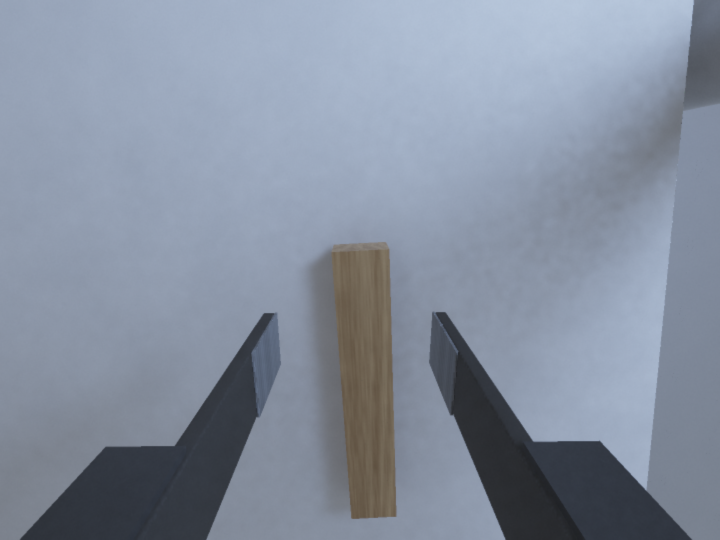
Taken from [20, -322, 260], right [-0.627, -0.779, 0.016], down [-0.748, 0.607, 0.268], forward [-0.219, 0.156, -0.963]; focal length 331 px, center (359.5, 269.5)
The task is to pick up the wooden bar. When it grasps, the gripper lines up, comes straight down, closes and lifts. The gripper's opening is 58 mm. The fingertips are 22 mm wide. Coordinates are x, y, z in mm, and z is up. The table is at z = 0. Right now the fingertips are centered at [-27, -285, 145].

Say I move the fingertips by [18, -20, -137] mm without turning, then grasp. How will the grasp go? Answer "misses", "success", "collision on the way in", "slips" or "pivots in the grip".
misses
